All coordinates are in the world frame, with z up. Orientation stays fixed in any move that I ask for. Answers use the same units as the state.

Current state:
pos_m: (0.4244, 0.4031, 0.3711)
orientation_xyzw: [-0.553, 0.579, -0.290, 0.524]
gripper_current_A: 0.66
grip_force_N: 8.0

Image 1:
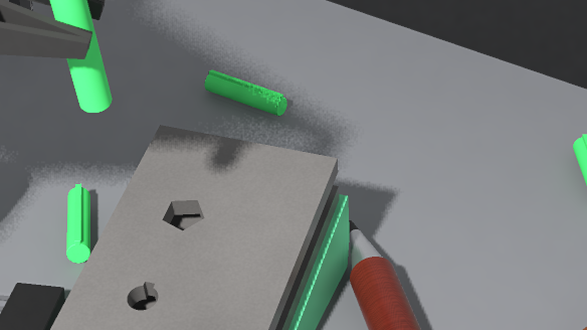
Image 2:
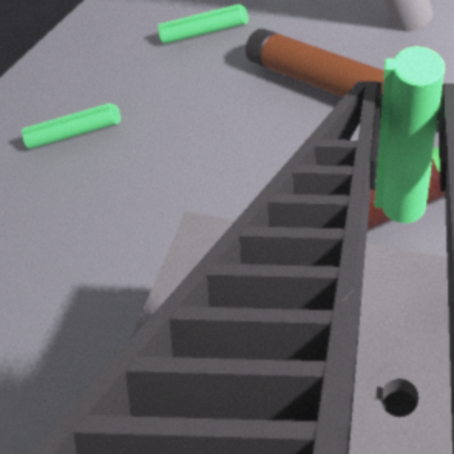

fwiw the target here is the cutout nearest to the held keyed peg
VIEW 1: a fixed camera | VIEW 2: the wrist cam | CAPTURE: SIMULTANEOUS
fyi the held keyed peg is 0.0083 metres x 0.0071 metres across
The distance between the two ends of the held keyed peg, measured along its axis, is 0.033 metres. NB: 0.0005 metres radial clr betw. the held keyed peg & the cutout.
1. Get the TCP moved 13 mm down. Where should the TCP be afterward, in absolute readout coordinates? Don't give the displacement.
(0.4244, 0.4031, 0.3581)
